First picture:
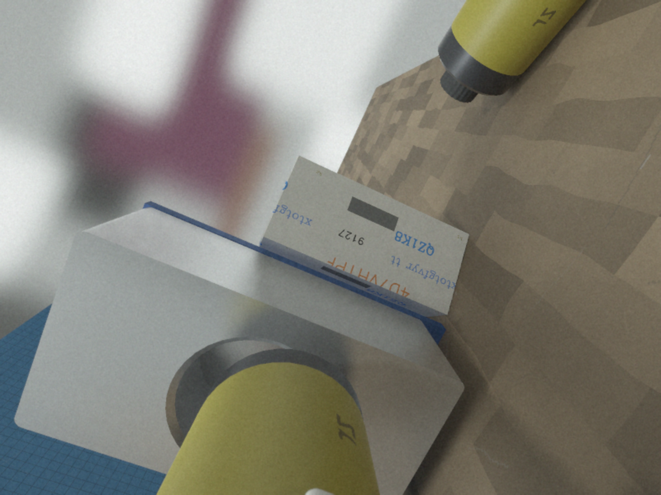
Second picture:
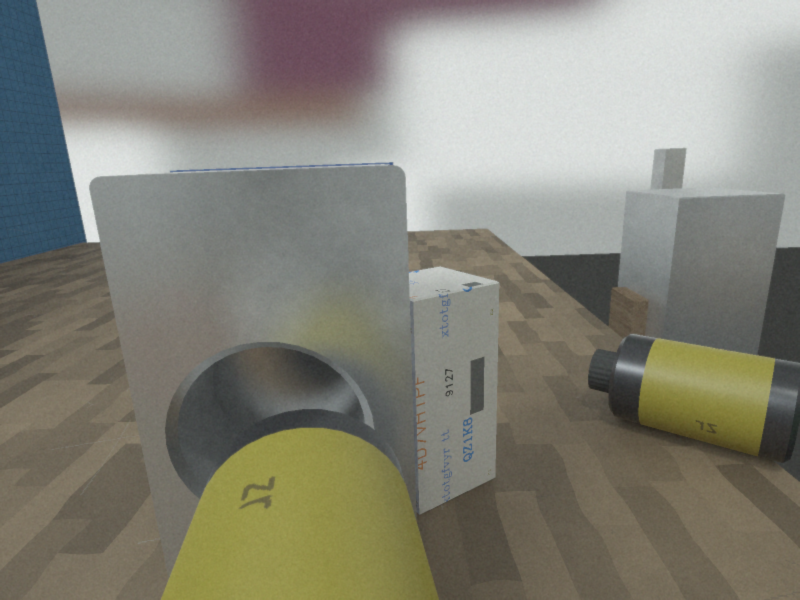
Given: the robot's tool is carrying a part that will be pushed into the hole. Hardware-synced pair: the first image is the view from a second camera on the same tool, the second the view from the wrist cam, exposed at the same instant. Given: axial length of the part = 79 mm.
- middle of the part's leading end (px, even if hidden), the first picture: [283, 420]
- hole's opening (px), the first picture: [248, 411]
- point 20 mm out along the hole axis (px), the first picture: [237, 464]
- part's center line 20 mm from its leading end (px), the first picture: [276, 473]
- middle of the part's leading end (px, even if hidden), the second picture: [308, 493]
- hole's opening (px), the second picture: [271, 438]
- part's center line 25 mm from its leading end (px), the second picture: [304, 586]
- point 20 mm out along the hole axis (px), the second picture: [253, 495]
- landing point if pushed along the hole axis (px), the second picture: [312, 464]
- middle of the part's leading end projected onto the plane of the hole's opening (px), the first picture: [285, 396]

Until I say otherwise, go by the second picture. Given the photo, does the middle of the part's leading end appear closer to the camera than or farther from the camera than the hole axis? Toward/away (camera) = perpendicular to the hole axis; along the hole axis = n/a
farther

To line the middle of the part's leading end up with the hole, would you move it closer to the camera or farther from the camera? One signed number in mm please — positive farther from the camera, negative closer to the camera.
-4.9

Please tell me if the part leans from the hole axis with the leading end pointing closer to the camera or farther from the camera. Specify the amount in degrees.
farther, 4.2 degrees

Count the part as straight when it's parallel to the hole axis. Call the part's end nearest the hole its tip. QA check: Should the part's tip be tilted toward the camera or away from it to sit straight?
The tip should be tilted 4.2° toward the camera.

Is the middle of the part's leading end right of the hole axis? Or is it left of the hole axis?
right

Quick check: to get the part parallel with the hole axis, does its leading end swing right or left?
right

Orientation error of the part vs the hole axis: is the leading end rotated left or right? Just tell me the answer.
left

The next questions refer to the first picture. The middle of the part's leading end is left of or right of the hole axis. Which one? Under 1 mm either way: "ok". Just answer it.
right

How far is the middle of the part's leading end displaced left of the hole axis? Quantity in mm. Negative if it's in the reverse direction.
-9.7

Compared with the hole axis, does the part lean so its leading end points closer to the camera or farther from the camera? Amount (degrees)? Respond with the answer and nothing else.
farther, 5.3 degrees

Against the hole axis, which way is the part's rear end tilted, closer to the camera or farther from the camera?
closer
